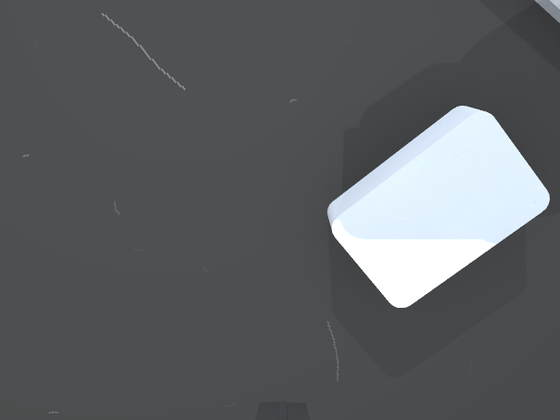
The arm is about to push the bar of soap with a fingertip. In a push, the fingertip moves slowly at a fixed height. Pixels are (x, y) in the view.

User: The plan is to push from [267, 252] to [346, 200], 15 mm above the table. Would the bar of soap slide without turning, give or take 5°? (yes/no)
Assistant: no
